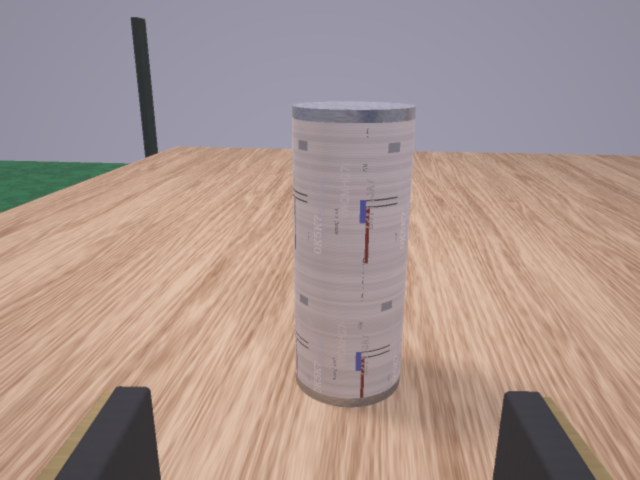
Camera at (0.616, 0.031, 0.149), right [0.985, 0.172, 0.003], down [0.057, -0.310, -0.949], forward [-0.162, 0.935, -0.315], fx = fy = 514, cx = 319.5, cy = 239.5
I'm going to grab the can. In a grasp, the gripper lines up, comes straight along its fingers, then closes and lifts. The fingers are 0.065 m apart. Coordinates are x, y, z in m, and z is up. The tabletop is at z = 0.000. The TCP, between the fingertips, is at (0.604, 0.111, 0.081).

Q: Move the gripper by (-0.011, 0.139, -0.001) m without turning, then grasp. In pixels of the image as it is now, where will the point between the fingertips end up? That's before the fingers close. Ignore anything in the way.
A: (351, 231)

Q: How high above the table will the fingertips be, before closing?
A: 0.079 m

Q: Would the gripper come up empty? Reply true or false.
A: false

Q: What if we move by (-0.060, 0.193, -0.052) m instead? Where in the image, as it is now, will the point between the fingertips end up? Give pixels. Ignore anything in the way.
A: (277, 281)

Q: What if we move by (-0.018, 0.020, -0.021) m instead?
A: (267, 449)

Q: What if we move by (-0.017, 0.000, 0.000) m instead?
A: (242, 432)

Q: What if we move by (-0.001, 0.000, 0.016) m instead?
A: (320, 371)

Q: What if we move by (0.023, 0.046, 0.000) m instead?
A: (437, 336)
